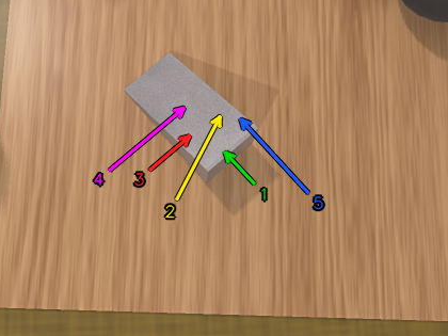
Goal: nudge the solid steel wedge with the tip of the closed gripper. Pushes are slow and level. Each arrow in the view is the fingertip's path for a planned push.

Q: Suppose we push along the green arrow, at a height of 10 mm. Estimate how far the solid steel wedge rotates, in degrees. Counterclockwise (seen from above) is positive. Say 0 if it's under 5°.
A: 0
